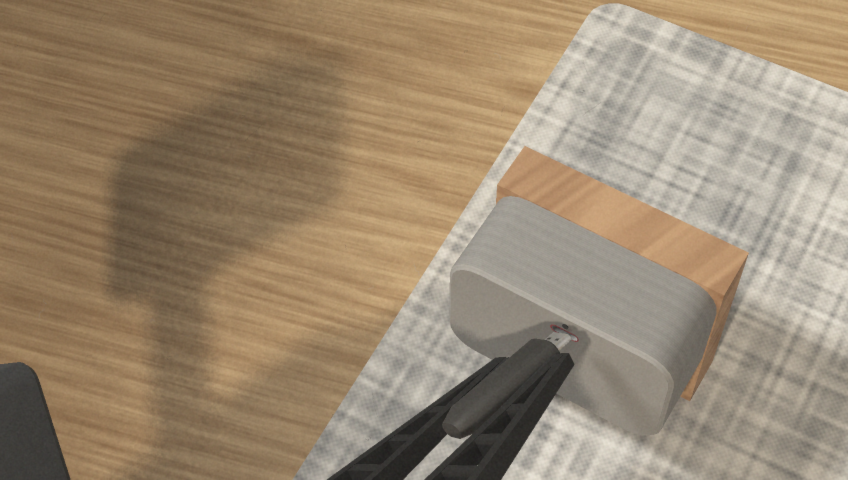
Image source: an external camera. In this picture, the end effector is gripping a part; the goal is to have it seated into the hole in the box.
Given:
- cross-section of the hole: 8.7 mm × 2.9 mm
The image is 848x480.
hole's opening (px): (564, 333)
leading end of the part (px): (562, 336)
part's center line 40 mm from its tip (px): (467, 417)
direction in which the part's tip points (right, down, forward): [0.71, -0.54, 0.45]
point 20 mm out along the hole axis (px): (531, 384)
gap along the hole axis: 5 mm
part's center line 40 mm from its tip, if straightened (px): (494, 442)
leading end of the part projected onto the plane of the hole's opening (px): (570, 322)
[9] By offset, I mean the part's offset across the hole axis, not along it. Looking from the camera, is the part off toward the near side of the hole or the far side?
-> Near side
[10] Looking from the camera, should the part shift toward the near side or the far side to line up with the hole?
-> Far side
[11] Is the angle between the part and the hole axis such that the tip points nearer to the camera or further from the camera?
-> further
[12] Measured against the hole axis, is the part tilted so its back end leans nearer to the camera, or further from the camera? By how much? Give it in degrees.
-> nearer, 2 deg
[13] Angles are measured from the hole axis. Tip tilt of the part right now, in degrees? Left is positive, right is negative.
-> -15°
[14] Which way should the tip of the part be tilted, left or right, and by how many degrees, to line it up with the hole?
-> Left, 15 degrees
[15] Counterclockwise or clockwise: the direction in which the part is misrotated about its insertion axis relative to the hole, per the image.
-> counterclockwise
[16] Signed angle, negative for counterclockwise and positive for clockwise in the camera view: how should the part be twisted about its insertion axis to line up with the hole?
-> 42°
